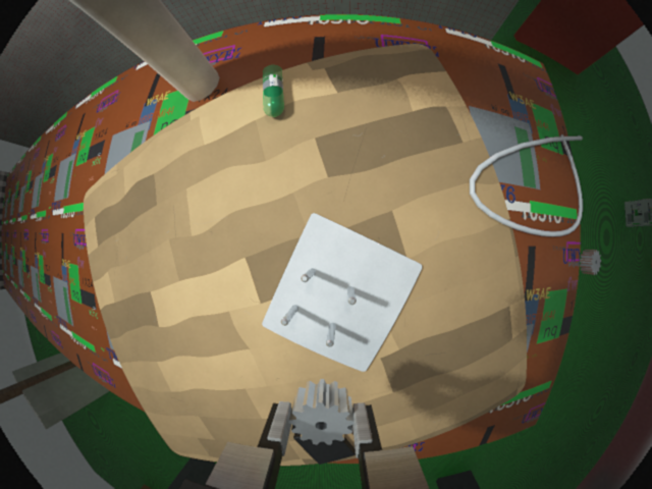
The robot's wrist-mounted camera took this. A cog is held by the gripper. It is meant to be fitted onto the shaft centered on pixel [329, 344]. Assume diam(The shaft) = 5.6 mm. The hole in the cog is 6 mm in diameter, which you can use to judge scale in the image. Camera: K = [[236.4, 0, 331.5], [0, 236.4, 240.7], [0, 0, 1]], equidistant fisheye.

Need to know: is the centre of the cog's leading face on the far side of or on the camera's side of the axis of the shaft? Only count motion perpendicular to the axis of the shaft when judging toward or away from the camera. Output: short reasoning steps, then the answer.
Leading end at (322, 400), shaft at (329, 344)
Gap along the axis ≈ 44.0 mm
Pushed straight on, it lands at (328, 363)
Its miss has a component of 19.3 px away from the camera
Scale that way ≈ 1.23 px/mm
Offset = 19.3 / 1.23 = 15.7 mm
Final answer: Far side
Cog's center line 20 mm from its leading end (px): (321, 425)
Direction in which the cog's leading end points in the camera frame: [0.00, 0.00, 1.00]
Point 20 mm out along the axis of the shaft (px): (327, 357)
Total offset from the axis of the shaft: 15.8 mm
